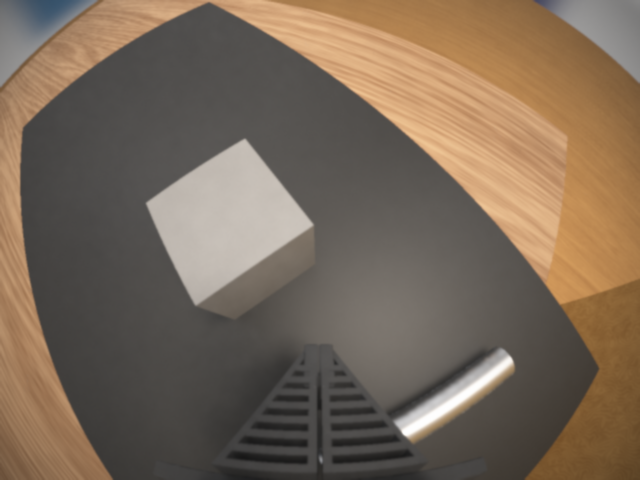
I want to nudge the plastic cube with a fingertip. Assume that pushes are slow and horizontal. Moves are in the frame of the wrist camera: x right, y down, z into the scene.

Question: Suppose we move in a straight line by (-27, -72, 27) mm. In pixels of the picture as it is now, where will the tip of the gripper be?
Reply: (262, 191)

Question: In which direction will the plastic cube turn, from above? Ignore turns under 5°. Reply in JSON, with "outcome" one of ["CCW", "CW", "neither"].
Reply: {"outcome": "CCW"}

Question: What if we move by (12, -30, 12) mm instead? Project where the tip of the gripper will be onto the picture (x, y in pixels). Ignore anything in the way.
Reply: (346, 282)

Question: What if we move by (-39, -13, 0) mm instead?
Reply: (224, 325)
